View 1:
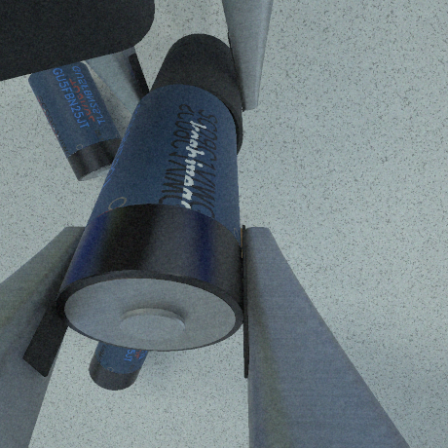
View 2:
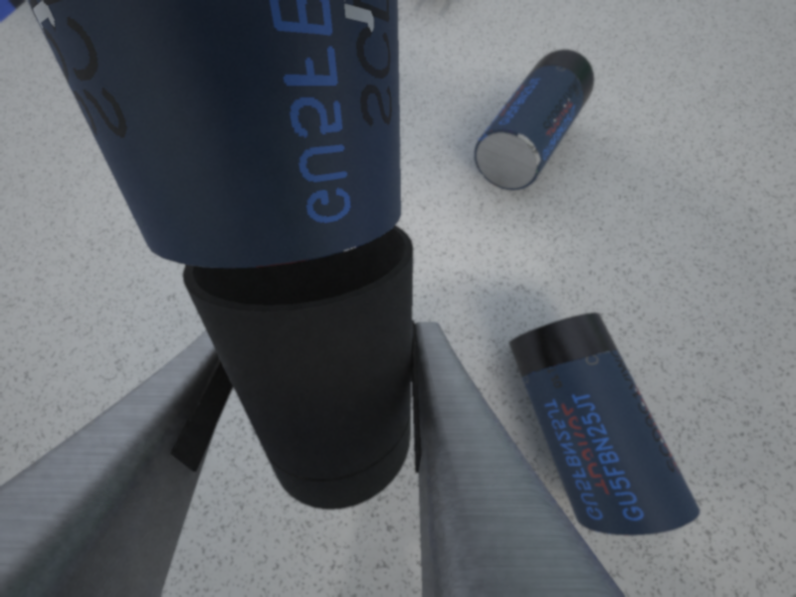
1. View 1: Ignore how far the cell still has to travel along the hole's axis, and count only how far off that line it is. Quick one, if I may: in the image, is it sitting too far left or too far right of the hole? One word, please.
left

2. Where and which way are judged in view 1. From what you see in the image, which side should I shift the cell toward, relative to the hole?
The right

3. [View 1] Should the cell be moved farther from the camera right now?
Yes

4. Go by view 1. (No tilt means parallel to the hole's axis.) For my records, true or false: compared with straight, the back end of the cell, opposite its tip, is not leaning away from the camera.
False

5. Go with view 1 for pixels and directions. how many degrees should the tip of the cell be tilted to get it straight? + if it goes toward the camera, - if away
-2°

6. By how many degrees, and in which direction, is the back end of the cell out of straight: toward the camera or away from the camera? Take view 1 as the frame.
2°, away from the camera
